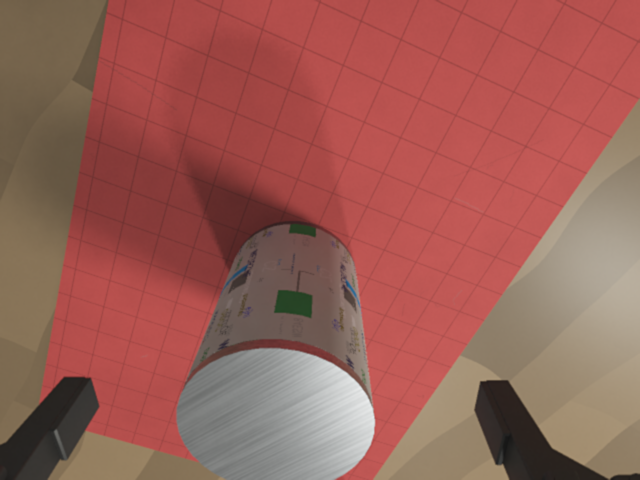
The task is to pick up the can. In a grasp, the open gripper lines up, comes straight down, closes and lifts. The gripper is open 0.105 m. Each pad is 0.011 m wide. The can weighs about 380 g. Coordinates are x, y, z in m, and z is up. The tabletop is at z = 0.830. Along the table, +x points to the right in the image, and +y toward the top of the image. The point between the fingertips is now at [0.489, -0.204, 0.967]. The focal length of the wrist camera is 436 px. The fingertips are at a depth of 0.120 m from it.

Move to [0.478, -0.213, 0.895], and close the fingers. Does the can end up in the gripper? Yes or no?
No

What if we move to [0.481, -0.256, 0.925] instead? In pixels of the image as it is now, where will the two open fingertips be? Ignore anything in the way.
[151, 410] and [405, 412]

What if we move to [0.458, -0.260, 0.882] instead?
[139, 349] and [345, 350]

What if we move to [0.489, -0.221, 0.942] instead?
[140, 375] and [446, 377]

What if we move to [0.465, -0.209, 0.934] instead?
[72, 331] and [373, 333]

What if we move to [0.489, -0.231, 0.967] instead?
[116, 459] and [462, 462]

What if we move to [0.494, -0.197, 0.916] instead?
[168, 276] and [450, 278]

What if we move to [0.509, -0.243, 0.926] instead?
[214, 388] and [478, 391]

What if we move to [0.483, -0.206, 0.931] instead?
[126, 321] and [424, 323]
